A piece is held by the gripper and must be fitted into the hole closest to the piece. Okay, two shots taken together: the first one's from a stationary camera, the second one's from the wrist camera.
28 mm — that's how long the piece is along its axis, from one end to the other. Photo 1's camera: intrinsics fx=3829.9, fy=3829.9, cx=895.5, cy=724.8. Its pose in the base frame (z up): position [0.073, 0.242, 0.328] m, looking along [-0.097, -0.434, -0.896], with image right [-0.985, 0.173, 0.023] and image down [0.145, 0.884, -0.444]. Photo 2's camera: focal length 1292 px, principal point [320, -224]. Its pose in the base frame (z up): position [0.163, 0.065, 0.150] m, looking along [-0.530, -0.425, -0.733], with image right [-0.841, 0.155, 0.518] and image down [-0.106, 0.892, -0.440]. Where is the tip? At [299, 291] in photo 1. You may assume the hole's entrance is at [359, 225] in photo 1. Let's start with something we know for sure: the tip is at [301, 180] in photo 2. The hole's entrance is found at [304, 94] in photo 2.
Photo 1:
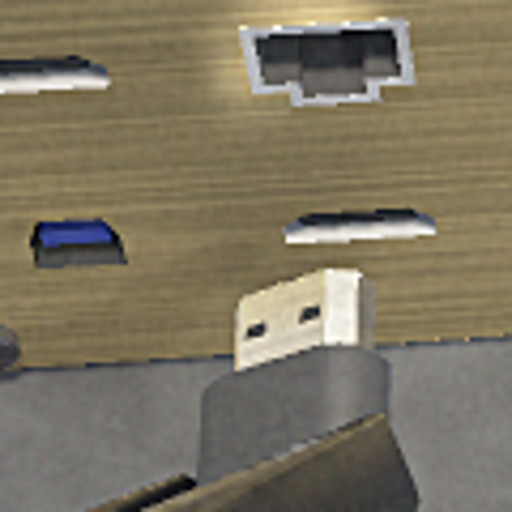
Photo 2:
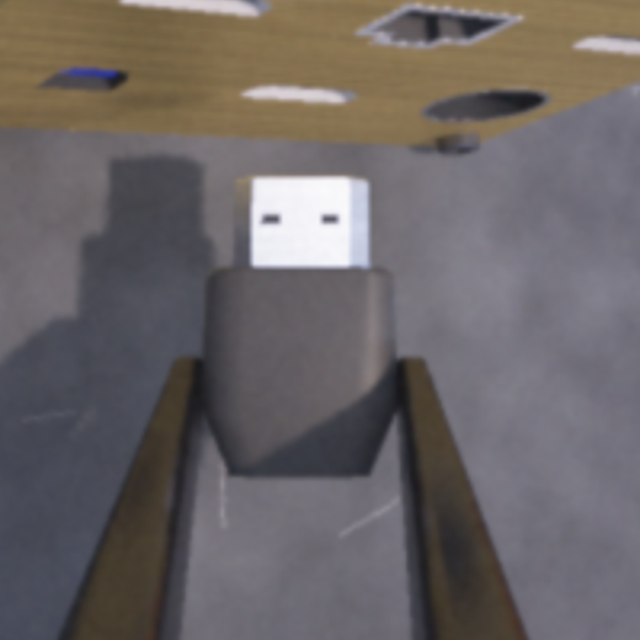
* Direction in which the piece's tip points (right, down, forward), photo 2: [0.00, -0.89, 0.45]
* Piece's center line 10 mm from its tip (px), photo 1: [295, 387]
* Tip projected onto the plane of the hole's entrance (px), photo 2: [293, 76]

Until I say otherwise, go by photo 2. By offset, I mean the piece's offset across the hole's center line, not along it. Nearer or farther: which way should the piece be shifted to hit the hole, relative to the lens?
Farther

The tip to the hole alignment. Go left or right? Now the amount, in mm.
Right, 1.1 mm

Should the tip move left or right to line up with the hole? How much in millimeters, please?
Right, 1.1 mm
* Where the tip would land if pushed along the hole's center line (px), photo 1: [296, 191]

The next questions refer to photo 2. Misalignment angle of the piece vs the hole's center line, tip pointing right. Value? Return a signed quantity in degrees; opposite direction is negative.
5

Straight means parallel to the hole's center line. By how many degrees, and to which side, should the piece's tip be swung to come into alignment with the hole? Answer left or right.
5 degrees, left
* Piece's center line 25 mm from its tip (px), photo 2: [299, 445]
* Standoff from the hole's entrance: 11.1 mm
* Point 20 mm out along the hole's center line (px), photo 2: [319, 277]

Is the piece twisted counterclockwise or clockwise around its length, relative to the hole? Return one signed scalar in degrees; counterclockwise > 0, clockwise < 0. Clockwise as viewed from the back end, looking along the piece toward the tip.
31
